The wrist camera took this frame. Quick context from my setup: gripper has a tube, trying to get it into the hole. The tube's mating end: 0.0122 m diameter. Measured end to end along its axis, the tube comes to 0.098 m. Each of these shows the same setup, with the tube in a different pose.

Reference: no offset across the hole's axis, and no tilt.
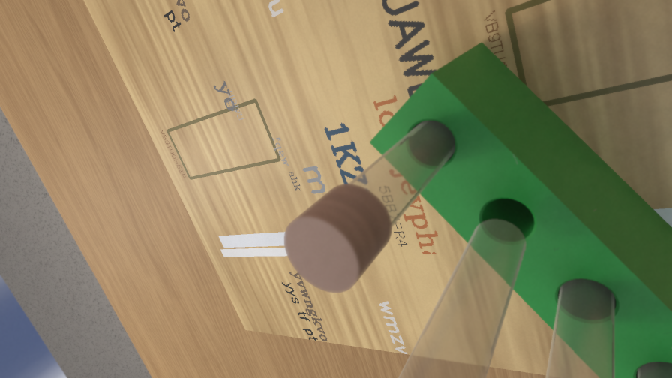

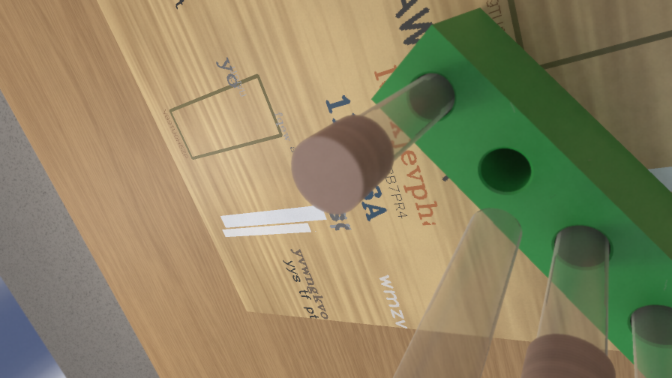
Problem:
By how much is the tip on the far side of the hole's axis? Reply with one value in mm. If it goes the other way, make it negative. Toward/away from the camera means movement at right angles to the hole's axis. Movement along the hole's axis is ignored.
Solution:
7
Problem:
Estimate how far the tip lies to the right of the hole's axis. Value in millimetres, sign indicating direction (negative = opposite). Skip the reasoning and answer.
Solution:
4
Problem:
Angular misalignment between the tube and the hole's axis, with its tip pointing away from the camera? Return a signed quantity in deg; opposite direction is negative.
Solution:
-2
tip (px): x=495, y=227
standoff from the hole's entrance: 17 mm

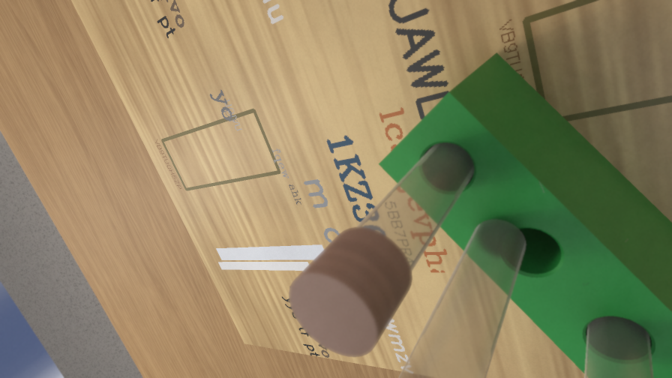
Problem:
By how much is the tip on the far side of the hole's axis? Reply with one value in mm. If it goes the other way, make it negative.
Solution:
-1
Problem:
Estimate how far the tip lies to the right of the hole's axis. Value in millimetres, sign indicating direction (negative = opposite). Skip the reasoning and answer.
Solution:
-7
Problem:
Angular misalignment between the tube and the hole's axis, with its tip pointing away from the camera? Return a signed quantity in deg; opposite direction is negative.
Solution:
0
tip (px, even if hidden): x=499, y=239
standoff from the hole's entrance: 0 mm

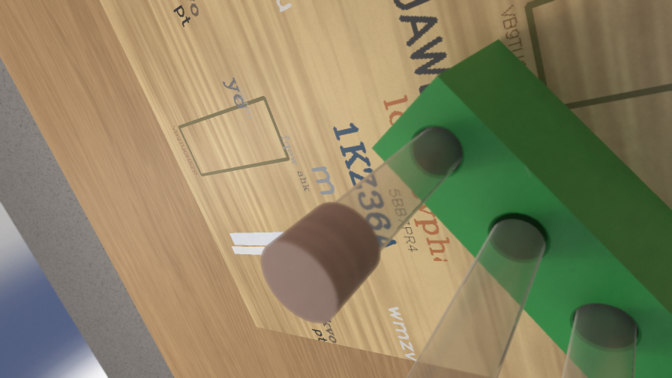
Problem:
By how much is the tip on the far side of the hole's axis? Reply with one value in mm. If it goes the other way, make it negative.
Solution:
0
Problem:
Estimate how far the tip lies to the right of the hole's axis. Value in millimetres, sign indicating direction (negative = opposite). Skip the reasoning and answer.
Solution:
0
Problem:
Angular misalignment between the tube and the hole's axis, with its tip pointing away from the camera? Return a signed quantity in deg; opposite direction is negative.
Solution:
0
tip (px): x=517, y=239
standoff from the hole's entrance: 1 mm

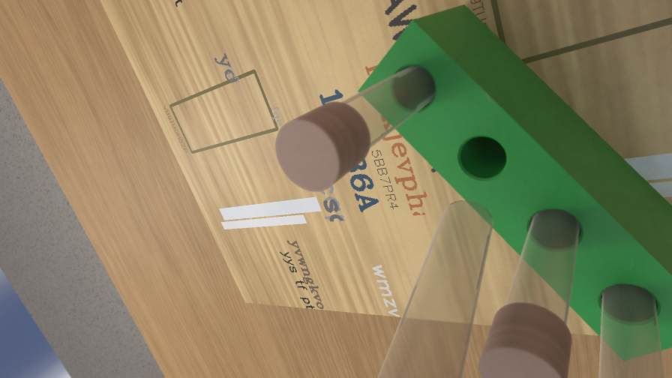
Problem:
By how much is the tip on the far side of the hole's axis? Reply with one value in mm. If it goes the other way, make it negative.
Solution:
6
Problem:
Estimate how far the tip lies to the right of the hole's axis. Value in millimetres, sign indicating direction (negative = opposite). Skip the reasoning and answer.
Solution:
5
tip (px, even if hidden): x=467, y=219
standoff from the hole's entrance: 22 mm

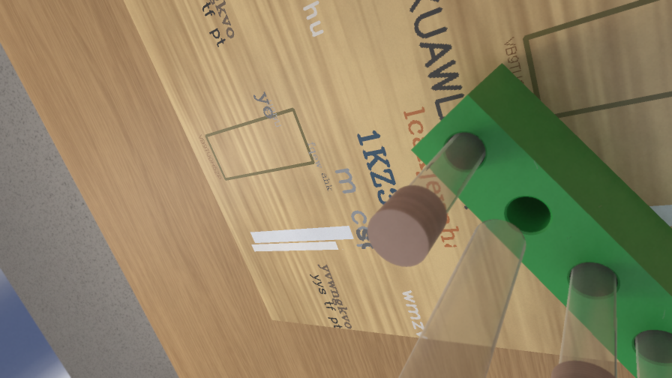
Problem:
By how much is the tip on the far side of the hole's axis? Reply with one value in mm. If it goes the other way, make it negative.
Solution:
-11
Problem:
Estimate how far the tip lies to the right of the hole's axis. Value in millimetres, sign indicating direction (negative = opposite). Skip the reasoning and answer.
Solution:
-5
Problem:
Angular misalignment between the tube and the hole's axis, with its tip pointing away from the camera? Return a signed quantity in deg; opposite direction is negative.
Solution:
0
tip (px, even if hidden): x=499, y=239
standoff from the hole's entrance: 34 mm

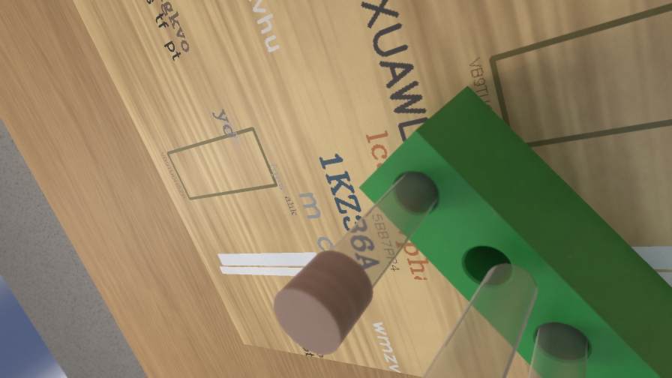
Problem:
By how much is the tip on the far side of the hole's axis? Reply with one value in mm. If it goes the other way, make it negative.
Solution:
-4
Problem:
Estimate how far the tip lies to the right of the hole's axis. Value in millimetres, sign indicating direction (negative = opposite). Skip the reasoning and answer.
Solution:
7
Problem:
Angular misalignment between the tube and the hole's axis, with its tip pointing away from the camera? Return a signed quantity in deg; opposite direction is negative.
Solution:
8
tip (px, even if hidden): x=511, y=284
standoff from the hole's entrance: 8 mm

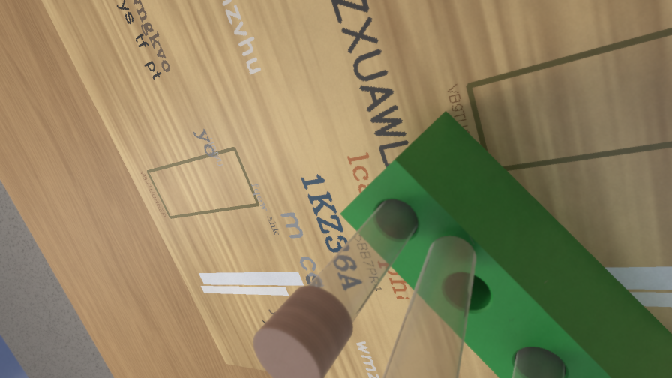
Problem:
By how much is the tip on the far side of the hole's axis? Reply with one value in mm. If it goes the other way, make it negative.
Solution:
-12
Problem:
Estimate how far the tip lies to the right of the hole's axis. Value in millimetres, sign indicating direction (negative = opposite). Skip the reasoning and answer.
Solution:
-7
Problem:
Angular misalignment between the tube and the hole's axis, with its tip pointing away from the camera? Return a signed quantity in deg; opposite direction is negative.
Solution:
6
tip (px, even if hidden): x=452, y=254
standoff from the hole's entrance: 3 mm
